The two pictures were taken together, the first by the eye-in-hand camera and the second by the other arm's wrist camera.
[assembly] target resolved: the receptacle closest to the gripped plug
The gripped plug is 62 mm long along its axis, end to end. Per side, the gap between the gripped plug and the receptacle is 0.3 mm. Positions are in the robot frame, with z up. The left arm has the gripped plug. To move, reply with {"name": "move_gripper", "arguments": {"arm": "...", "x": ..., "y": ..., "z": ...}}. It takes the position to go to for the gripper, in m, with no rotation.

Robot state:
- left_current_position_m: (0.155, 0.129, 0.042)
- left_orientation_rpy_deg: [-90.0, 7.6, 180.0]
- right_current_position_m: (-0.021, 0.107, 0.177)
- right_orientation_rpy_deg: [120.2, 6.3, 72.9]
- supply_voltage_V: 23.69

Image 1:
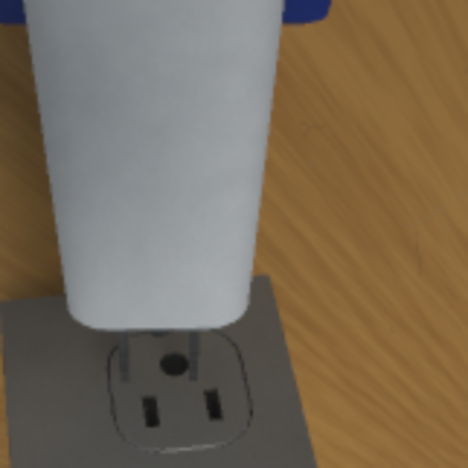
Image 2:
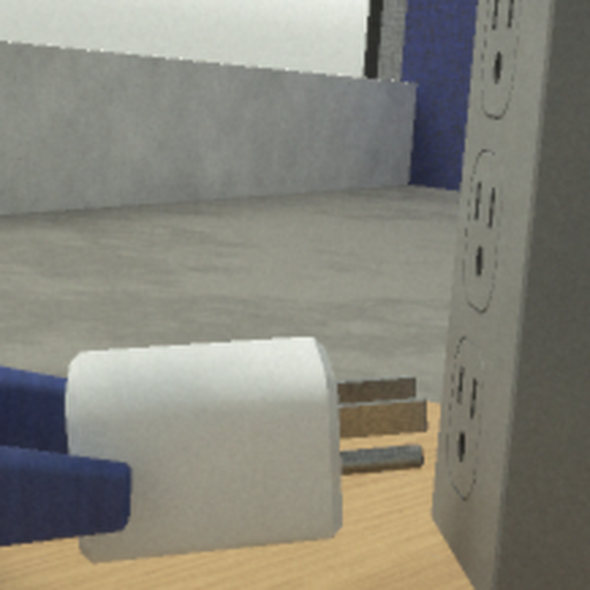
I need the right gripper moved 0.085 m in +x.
{"name": "move_gripper", "arguments": {"arm": "right", "x": 0.064, "y": 0.107, "z": 0.177}}
